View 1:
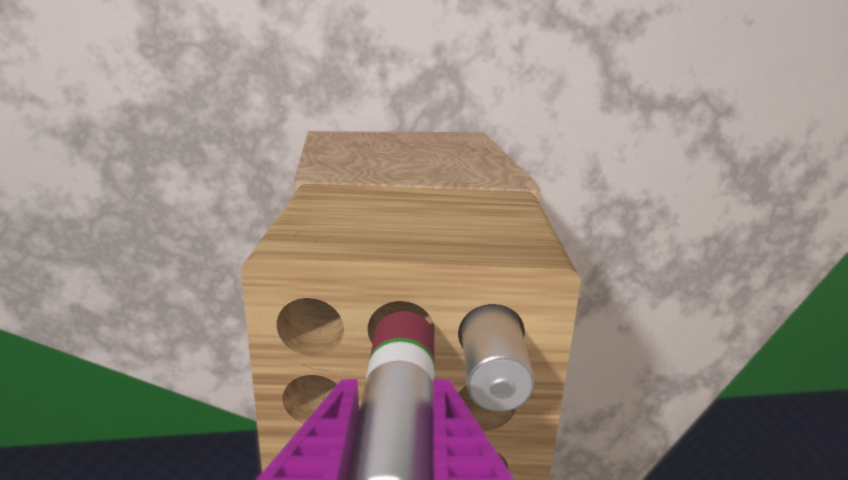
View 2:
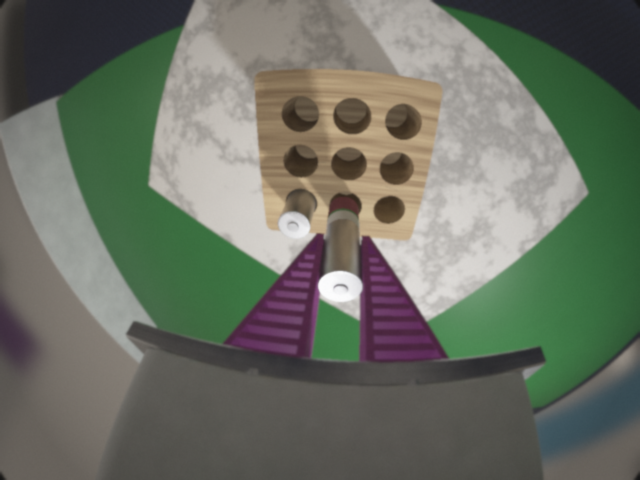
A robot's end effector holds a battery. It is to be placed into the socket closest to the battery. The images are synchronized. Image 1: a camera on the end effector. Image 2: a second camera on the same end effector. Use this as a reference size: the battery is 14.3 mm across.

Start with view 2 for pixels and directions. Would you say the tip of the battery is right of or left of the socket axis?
Left

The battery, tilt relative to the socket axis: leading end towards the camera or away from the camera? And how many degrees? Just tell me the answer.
0°
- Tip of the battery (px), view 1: (404, 336)
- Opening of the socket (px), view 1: (401, 330)
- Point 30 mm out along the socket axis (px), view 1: (393, 413)
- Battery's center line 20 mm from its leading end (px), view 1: (399, 390)
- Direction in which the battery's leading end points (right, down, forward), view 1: [0.01, -0.39, 0.92]
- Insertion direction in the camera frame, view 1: [0.00, -0.39, 0.92]
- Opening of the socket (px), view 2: (345, 206)
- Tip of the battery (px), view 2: (343, 209)
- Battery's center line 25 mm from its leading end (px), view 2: (342, 240)
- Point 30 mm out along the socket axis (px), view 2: (344, 243)
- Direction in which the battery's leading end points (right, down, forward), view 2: [0.09, -0.60, 0.79]
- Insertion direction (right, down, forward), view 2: [0.10, -0.60, 0.79]
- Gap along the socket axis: 3 mm
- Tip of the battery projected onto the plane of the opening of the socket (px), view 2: (343, 206)
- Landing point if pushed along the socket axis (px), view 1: (405, 329)

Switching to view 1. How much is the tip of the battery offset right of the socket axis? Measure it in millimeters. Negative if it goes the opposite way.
+1
